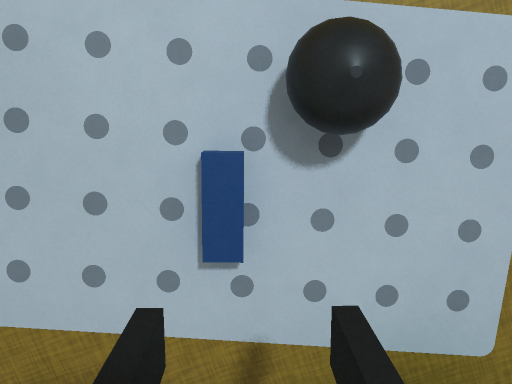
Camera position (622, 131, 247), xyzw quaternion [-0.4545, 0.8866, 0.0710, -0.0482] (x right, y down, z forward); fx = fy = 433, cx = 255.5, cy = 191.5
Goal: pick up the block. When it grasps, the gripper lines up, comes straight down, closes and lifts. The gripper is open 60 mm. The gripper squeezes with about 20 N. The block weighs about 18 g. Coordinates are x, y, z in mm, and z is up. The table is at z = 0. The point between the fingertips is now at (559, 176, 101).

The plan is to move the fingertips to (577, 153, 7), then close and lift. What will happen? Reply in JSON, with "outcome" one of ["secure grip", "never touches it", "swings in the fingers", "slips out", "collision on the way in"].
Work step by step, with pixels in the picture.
Open fingertips: (209, 206) and (314, 205)
Their height above the table: 7 mm
Way in: a finger hits the block at (205, 190).
Answer: {"outcome": "collision on the way in"}
